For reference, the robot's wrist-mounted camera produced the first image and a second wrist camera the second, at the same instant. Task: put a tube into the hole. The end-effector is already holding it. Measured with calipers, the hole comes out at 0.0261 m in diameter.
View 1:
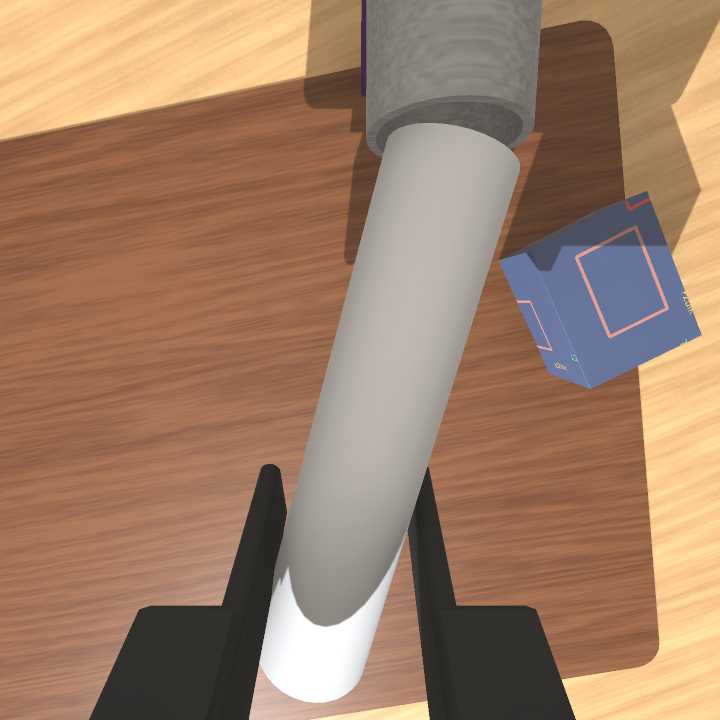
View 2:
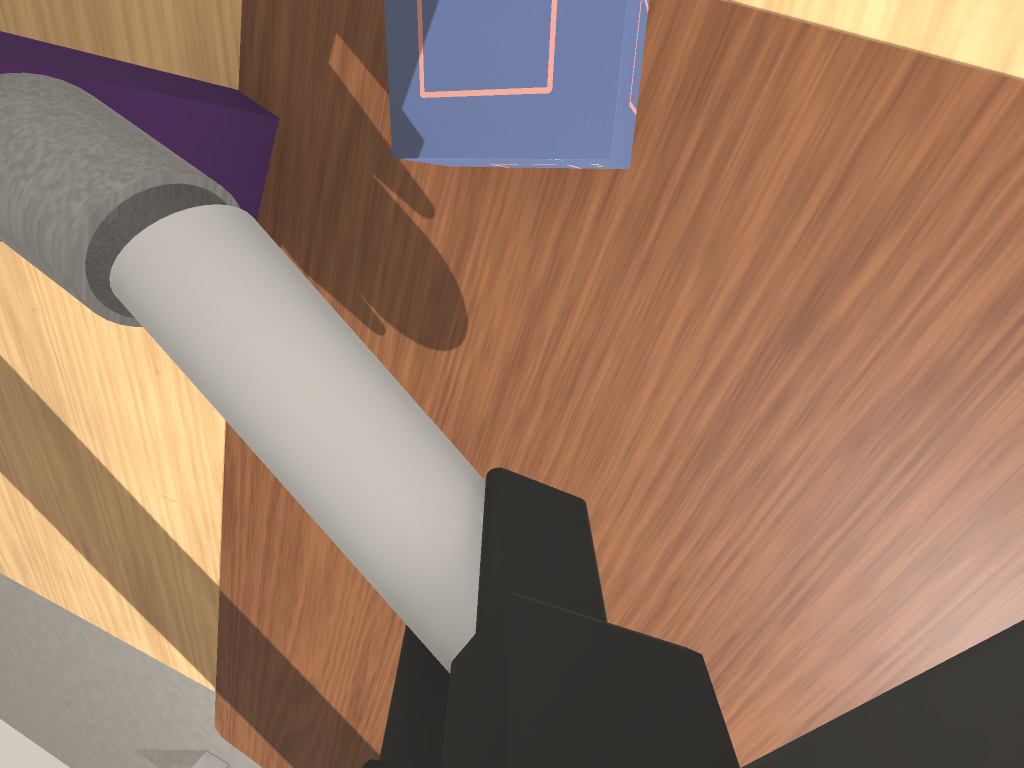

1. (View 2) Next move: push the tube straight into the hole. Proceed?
Not yet. Tilt the tube's back end 12 deg up in the image and 9 deg toward the camera, pivoting on its tip. Shift the tube 1 mm down in the image. Then guide it straight in.
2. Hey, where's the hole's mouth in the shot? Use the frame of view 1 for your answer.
(446, 138)
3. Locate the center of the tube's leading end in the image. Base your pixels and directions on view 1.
(450, 160)
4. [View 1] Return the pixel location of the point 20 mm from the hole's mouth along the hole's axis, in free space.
(442, 250)
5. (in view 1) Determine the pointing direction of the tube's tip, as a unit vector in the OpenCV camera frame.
[0.26, -0.96, -0.14]
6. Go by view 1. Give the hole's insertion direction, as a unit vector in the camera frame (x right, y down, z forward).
[0.00, -0.99, -0.15]
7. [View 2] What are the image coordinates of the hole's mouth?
(171, 255)
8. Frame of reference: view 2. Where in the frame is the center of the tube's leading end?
(192, 259)
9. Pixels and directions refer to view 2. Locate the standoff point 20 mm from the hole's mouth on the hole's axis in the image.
(259, 319)
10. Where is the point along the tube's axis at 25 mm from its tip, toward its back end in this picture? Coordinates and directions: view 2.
(288, 368)
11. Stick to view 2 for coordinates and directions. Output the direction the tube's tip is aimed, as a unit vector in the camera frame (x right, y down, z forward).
[-0.66, -0.75, -0.01]
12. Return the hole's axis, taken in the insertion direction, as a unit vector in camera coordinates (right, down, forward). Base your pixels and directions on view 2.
[-0.81, -0.57, 0.11]
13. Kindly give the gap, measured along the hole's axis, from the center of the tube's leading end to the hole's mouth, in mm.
3
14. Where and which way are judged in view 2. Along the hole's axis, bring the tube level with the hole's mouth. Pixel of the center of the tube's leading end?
(177, 248)
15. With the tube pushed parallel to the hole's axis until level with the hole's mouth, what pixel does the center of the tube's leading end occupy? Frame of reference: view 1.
(451, 140)
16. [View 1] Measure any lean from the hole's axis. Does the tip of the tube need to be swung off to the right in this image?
No.
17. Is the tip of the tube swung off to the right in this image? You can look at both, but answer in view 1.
Yes.
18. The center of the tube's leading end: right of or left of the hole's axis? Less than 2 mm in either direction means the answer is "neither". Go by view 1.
neither
